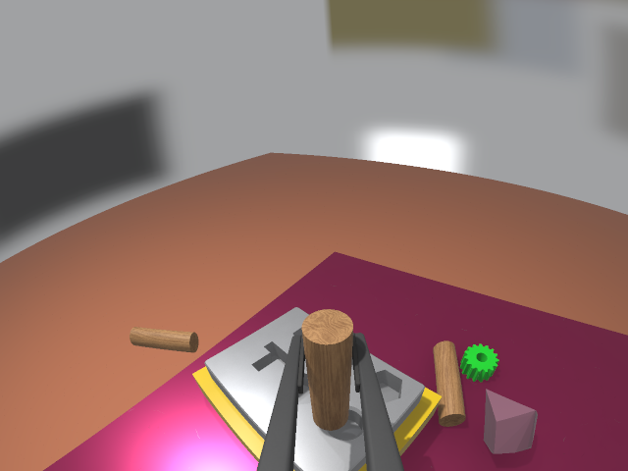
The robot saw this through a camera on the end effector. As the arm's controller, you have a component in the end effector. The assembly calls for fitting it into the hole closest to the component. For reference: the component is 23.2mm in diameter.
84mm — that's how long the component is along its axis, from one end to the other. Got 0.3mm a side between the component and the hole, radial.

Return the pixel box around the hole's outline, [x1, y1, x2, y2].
[328, 408, 363, 437]
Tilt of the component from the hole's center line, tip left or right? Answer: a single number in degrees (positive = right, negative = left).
0
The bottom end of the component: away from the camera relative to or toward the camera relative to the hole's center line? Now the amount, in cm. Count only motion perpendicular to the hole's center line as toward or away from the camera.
Away, 0.2 cm
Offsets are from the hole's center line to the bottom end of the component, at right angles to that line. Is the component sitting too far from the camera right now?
Yes
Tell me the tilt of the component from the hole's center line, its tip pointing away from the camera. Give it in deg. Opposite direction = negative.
0
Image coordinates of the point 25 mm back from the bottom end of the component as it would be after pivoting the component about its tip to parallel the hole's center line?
x=330, y=395
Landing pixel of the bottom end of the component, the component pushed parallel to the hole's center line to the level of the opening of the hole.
x=330, y=420
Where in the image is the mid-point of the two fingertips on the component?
x=328, y=337
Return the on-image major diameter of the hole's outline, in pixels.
36 px
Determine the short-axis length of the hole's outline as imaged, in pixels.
30 px
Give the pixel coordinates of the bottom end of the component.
x=330, y=415
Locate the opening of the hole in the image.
x=345, y=422
